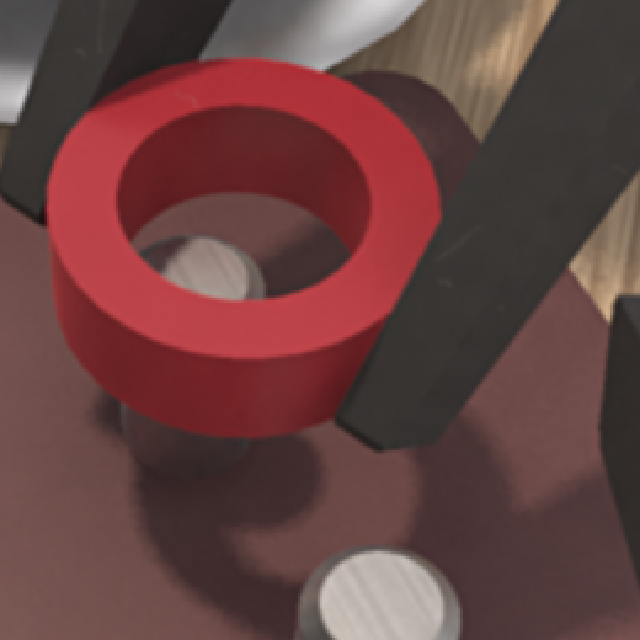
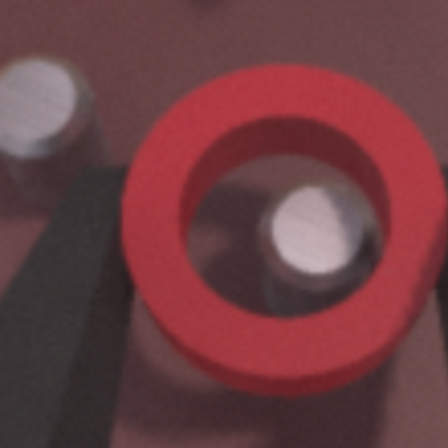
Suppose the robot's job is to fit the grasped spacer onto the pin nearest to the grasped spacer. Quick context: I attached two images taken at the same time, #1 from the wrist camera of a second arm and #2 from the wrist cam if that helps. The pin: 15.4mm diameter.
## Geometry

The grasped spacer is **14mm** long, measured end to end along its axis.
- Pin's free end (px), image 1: [192, 279]
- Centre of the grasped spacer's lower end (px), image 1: [238, 285]
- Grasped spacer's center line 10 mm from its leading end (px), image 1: [242, 223]
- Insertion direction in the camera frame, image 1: [-0.02, 0.56, 0.83]
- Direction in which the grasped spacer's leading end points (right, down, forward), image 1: [-0.02, 0.56, 0.83]
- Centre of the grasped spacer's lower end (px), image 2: [285, 247]
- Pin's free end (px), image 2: [317, 229]
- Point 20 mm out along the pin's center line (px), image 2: [321, 177]
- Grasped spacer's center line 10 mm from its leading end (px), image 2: [285, 223]
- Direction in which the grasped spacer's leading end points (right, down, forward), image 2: [0.00, 0.29, 0.96]
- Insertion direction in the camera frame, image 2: [0.00, 0.28, 0.96]
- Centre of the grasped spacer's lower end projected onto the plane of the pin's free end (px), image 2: [285, 247]
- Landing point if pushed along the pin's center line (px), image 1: [238, 286]
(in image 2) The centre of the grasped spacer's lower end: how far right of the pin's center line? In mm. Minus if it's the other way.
-4
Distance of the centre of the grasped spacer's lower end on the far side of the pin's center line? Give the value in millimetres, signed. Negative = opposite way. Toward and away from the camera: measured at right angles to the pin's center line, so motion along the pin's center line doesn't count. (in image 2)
-3
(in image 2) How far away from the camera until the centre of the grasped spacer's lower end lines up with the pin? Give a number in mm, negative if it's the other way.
3
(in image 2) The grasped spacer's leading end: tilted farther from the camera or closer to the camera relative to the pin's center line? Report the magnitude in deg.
Closer, 0.1°
